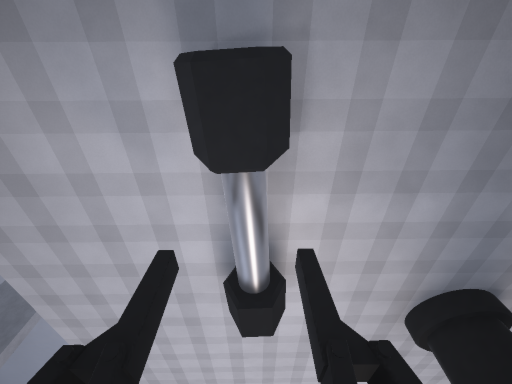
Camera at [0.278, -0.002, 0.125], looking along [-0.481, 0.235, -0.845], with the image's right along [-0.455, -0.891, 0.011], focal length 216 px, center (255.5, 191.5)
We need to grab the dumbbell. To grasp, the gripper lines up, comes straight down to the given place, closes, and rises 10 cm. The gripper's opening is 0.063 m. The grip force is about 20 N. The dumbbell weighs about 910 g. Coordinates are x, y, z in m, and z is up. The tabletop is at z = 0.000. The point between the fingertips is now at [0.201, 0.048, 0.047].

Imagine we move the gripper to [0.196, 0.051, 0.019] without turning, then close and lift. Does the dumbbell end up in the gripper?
Yes
